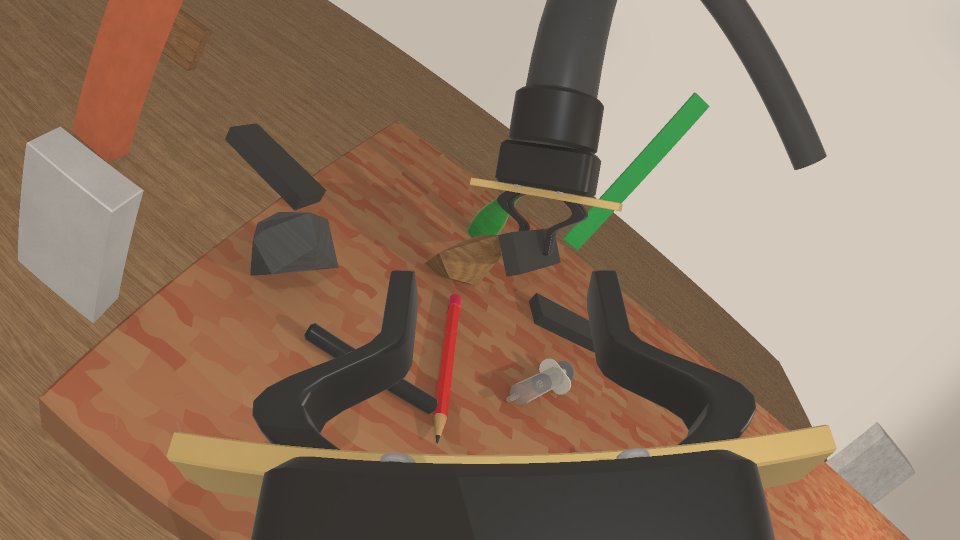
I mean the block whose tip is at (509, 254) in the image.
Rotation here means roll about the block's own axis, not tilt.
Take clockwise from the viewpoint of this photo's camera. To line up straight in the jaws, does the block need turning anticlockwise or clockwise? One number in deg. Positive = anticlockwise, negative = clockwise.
-22
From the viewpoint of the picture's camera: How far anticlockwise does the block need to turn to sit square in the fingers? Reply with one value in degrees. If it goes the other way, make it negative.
-22
